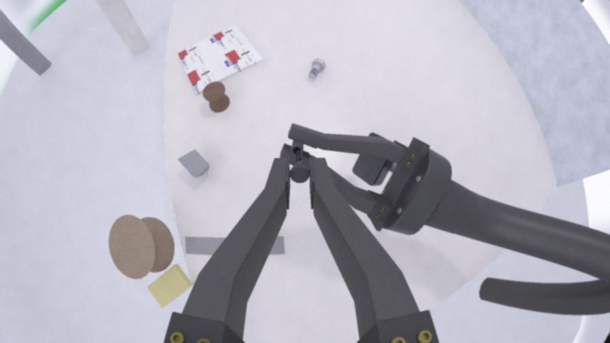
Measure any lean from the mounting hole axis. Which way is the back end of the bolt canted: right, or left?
It's canted right.
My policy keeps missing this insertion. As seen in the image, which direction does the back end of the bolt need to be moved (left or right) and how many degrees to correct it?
Left, 3 degrees
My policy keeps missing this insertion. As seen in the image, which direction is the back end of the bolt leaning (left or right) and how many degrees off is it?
Right, 3 degrees
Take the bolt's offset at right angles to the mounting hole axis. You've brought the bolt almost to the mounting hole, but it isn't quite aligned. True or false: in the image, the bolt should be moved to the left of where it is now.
True
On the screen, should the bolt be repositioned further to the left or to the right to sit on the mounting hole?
It should be repositioned further to the left.
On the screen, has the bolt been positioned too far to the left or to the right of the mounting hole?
It has been positioned too far to the right.
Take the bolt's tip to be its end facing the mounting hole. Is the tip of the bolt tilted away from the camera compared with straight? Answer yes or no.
no
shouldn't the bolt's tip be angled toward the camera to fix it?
no
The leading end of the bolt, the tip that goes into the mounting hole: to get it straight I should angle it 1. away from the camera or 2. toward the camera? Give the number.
1
